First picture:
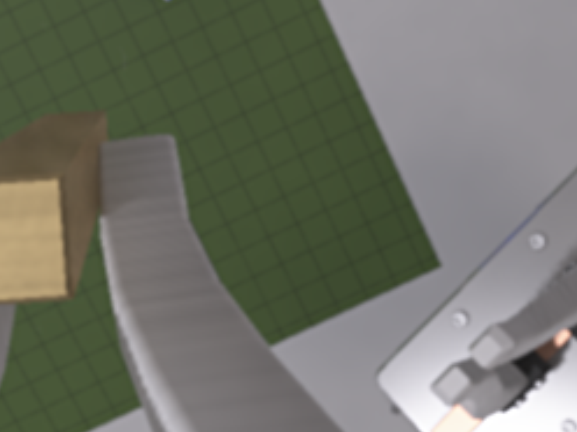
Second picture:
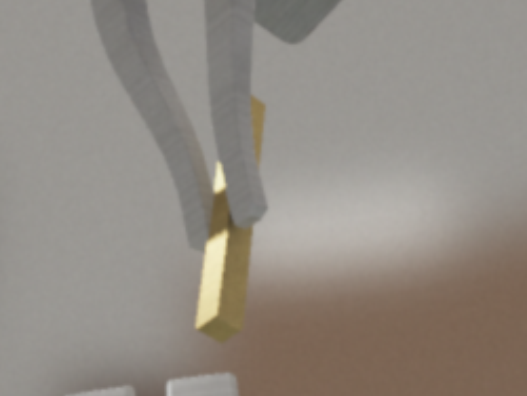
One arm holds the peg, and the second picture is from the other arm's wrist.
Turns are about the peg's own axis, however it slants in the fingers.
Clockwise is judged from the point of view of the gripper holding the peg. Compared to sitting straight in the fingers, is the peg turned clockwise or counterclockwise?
Clockwise
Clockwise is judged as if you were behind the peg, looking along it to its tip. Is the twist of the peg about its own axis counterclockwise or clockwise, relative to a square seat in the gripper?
Clockwise
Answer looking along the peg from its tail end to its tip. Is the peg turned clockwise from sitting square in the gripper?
Yes
